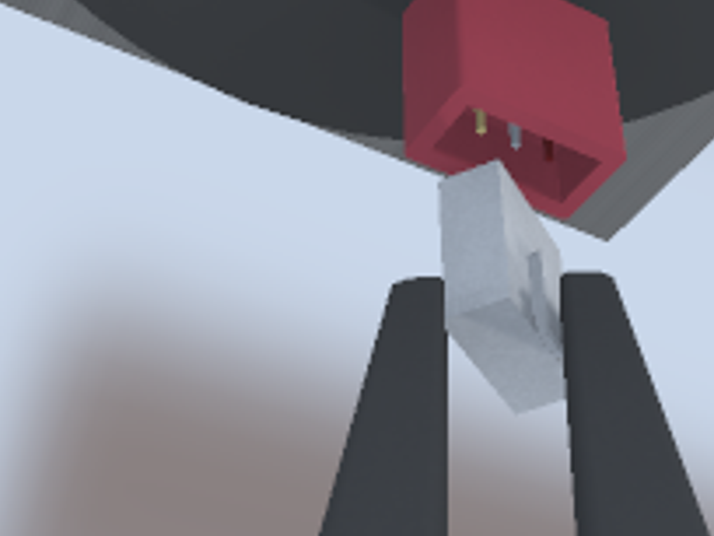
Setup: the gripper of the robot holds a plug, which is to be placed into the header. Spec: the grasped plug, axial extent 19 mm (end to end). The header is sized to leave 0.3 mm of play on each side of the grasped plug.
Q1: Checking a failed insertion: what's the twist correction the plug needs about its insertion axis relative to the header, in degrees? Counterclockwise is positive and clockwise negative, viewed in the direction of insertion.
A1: 32°
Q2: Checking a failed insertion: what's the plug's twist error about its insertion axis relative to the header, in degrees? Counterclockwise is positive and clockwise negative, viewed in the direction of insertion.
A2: -32°
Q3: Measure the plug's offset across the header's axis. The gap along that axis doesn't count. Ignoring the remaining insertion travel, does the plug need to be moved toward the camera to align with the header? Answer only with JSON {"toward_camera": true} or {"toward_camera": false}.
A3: {"toward_camera": true}
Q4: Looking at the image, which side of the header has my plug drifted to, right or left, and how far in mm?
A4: Left, 2.1 mm
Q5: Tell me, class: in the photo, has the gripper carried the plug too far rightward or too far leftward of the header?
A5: It has carried it too far leftward.
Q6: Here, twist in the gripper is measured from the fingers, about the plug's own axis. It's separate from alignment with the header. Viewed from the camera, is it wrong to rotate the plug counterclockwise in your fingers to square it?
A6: Yes
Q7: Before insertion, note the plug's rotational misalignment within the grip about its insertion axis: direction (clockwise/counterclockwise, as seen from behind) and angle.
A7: Counterclockwise, 24°
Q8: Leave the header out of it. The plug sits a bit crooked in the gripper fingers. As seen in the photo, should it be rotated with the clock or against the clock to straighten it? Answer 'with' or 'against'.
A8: with
